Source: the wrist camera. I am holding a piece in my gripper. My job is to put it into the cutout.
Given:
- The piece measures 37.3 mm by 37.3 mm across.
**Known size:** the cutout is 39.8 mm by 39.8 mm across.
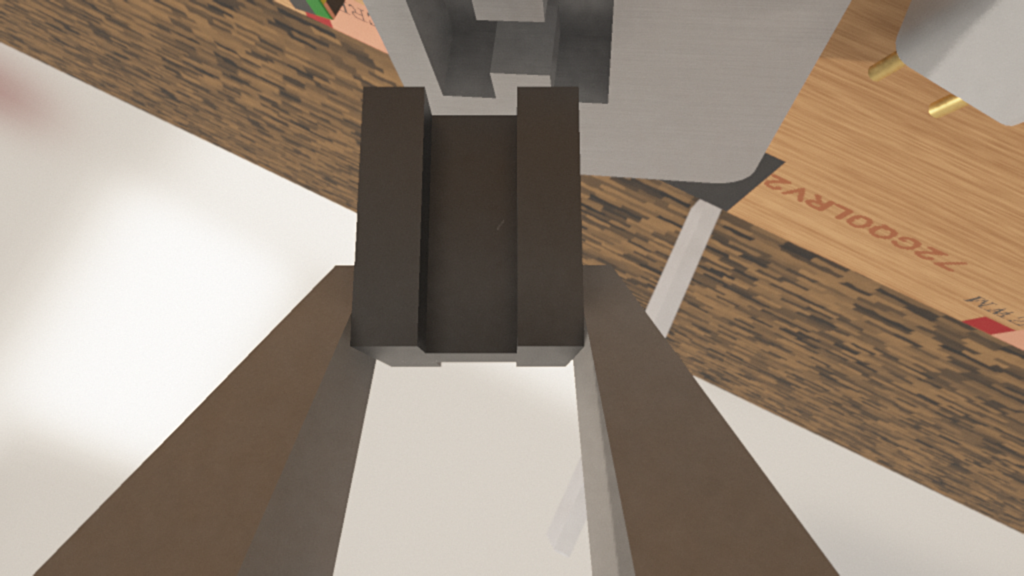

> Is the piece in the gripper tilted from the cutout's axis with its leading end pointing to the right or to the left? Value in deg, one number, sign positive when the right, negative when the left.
-7
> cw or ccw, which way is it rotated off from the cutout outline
cw
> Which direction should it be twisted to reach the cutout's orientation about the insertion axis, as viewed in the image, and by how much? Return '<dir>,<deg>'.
counterclockwise,6
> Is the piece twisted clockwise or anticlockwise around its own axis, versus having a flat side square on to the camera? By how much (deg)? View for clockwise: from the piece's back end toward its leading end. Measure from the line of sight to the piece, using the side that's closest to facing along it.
Anticlockwise, 3°
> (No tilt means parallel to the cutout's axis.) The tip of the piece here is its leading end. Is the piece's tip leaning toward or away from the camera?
It's leaning toward the camera.
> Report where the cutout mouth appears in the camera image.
(515, 49)
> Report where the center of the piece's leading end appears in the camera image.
(476, 133)
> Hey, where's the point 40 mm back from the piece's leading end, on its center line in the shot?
(474, 331)
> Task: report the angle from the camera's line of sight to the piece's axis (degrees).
65°
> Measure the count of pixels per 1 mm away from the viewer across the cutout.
2.8
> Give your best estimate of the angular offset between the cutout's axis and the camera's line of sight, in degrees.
56°
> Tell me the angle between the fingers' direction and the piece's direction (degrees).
43°
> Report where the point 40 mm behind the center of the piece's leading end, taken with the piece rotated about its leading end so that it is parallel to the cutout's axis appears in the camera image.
(447, 328)
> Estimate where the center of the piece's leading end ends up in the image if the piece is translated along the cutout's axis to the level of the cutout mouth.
(489, 44)
